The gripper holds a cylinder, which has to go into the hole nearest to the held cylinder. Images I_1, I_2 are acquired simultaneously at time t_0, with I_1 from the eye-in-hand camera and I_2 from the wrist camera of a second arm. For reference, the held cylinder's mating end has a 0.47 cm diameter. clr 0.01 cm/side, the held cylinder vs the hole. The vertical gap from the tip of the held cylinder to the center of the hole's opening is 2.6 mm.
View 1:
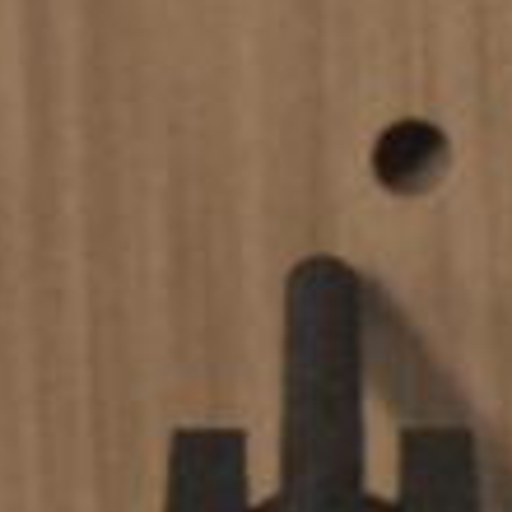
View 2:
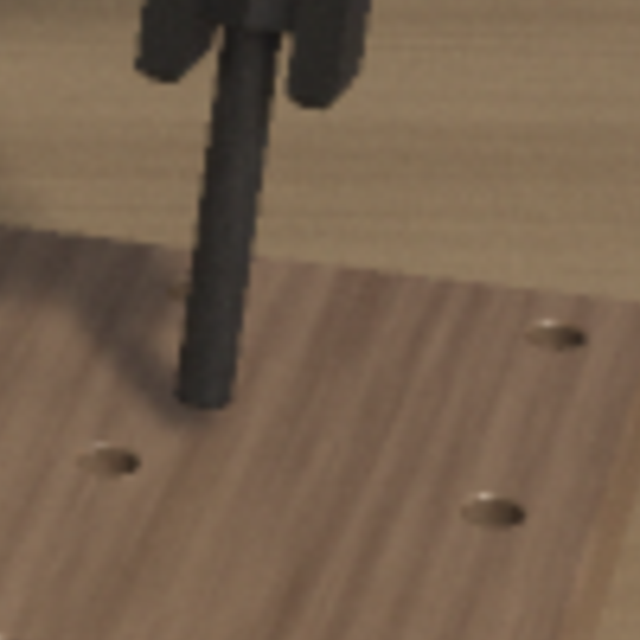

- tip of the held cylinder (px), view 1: [322, 287]
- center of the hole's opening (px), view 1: [413, 159]
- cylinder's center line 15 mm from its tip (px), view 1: [322, 398]
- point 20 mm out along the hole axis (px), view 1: [445, 245]
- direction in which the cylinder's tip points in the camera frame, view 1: [0.01, -0.43, 0.90]
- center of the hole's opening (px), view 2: [108, 459]
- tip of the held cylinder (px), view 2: [202, 400]
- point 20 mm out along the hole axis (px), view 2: [113, 229]
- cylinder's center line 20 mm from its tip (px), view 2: [235, 159]
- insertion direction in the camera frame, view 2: [0.00, 0.86, 0.51]
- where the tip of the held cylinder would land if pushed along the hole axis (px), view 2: [201, 429]
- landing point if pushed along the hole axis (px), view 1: [319, 275]

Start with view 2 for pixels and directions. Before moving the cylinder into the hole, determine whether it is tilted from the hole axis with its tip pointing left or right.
left

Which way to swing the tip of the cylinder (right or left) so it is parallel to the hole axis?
right

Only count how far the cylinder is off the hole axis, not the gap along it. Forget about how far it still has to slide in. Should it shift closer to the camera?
Yes

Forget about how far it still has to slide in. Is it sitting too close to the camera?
No

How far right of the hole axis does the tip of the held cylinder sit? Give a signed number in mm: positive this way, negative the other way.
7

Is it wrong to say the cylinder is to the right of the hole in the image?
No

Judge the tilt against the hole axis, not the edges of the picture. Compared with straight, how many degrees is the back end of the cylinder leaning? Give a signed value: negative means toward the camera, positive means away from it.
+8°
